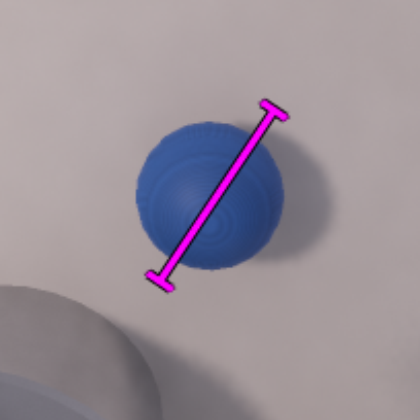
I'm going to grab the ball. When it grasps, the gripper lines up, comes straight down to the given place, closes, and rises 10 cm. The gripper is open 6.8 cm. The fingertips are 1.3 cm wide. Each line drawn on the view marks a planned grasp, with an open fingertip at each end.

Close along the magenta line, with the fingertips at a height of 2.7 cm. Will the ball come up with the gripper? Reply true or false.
true
